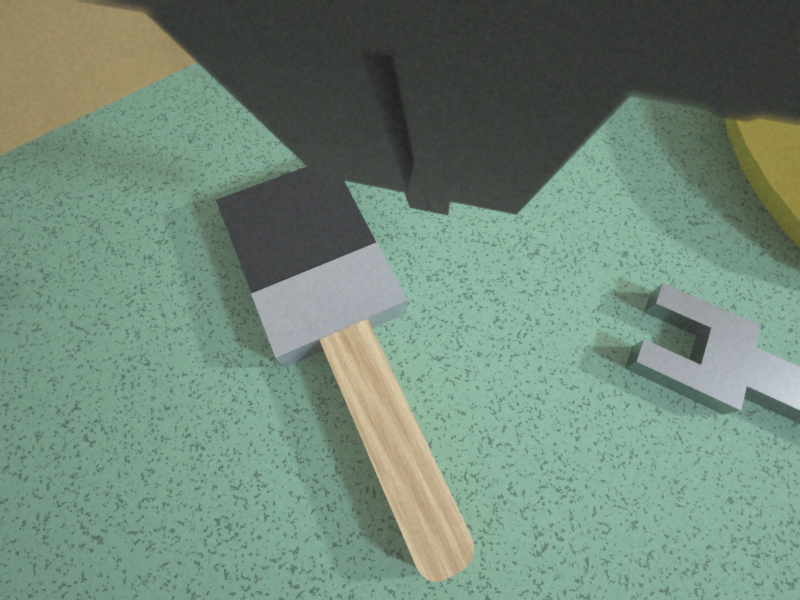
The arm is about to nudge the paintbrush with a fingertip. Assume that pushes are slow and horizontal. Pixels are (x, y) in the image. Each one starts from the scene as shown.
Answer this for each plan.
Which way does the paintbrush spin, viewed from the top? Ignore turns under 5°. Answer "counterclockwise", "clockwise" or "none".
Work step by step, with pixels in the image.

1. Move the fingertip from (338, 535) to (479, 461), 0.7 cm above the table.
Center of mass: (336, 314)
Looking along the push, its line passes 6.7 cm right of the center of mass.
Pushing on the right turns it counterclockwise.
Answer: counterclockwise

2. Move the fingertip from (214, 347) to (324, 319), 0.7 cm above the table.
Center of mass: (336, 314)
Looking along the push, its line passes 0.1 cm right of the center of mass.
That leaves almost no lever to turn it.
Answer: none

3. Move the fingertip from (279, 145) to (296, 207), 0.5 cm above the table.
Center of mass: (336, 314)
Looking along the push, its line passes 0.4 cm right of the center of mass.
That leaves almost no lever to turn it.
Answer: none

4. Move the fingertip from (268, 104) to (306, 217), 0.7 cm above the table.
Center of mass: (336, 314)
Looking along the push, its line passes 0.1 cm left of the center of mass.
That leaves almost no lever to turn it.
Answer: none
